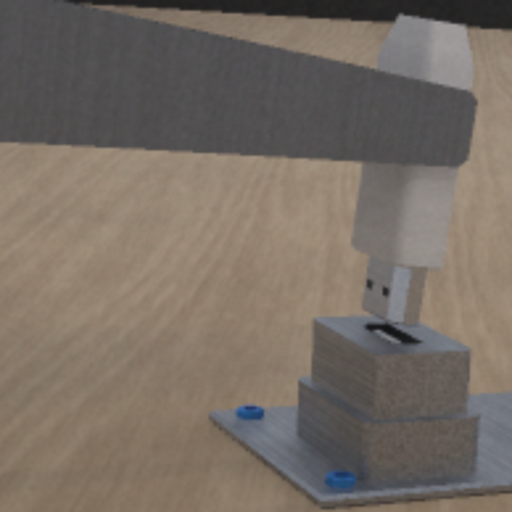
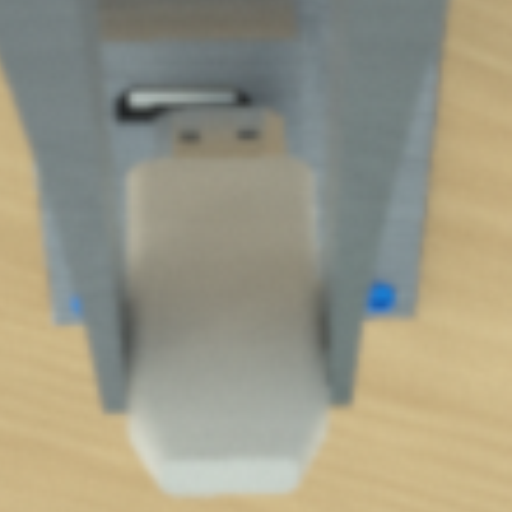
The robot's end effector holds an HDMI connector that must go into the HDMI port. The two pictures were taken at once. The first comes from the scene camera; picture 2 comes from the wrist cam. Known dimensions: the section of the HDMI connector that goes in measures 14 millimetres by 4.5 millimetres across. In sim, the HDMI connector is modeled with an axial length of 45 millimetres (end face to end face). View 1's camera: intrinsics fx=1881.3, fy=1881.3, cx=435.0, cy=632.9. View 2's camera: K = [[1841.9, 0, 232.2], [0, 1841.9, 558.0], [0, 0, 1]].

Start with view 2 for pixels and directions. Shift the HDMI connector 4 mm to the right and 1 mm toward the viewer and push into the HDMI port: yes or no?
No. That move goes the wrong way. Swing the HDMI connector's rear end 6.8° toward the viewer, pivoting on its tip. Move the HDMI connector 4 mm to the left and 1 mm toward the viewer. Then guide it straight in.
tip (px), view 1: (386, 316)
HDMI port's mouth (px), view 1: (390, 333)
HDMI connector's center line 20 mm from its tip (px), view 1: (406, 187)
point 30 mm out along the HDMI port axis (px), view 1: (400, 136)
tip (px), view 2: (218, 120)
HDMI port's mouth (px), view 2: (182, 102)
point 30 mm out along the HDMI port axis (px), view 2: (182, 305)
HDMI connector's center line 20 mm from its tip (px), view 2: (222, 268)
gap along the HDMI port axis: 2 mm
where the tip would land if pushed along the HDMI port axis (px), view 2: (217, 109)
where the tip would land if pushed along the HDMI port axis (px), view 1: (385, 327)

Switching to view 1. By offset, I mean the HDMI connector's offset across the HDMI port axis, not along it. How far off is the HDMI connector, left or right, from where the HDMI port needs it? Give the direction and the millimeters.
1 mm left
